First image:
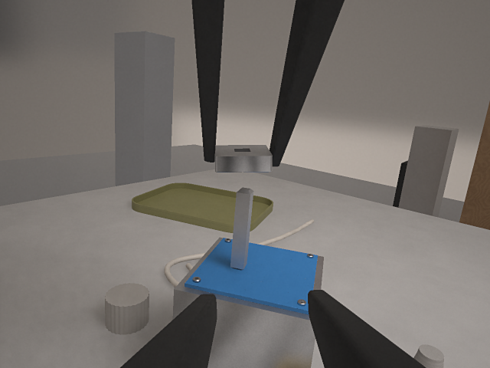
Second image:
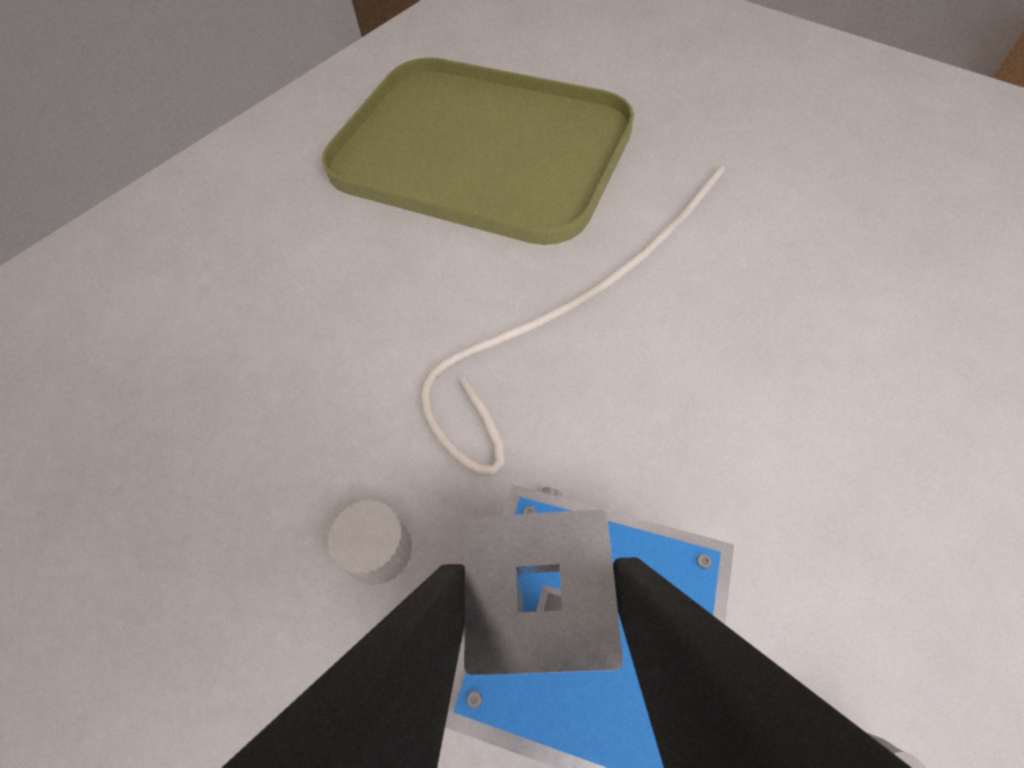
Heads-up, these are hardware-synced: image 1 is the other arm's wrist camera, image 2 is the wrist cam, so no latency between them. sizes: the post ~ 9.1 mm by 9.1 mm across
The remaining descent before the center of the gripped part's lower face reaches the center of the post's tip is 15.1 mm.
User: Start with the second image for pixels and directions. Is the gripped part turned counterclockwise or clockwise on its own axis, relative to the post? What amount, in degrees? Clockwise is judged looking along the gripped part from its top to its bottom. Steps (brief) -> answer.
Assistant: Across its bottom, its midline runs from (473, 597) to (613, 590)
Matched to the post, that would run from (476, 574) to (612, 614)
So it's rolled about 18° counterclockwise
Answer: 18° counterclockwise
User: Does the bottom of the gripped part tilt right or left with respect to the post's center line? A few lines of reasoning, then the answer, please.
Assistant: Bottom at (542, 594)
10 mm back along its center line: (538, 587)
If it were straight, that would be at (542, 585)
The difference has a component of 3.8 px left
At about 4.51 px/mm, that's 3.8 / 4.51 = 0.8 mm
Its top leans asin(0.8 / 10) = 5° that way, so its bottom points right
Answer: right
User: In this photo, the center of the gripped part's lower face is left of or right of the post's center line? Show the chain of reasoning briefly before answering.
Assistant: Bottom at (542, 594), post at (555, 605)
Gap along the axis ≈ 15.1 mm
Pushed straight on, it lands at (542, 605)
Its miss has a component of 12.7 px left
Scale that way ≈ 3.86 px/mm
Offset = 12.7 / 3.86 = 3.3 mm
Answer: left
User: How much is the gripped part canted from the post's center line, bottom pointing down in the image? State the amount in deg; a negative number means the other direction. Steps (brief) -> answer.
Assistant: Bottom at (542, 594)
10 mm back along its center line: (538, 587)
If it were straight, that would be at (542, 585)
The difference has a component of 2.3 px down in the image
At about 4.7 px/mm, that's 2.3 / 4.7 = 0.5 mm
Its top leans asin(0.5 / 10) = 3° that way, so its bottom points up in the image
Answer: -3
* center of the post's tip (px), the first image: (245, 188)
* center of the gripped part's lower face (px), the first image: (242, 165)
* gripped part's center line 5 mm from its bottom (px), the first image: (242, 157)
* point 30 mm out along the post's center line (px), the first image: (249, 142)
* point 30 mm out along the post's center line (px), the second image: (557, 581)
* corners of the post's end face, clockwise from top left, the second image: (548, 592), (568, 598), (563, 619), (542, 613)
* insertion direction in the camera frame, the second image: [0.05, 0.51, 0.86]
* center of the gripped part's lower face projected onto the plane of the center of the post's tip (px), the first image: (240, 188)
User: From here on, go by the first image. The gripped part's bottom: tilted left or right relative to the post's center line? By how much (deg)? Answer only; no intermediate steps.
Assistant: 5° right
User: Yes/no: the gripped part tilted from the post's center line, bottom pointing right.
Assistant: yes
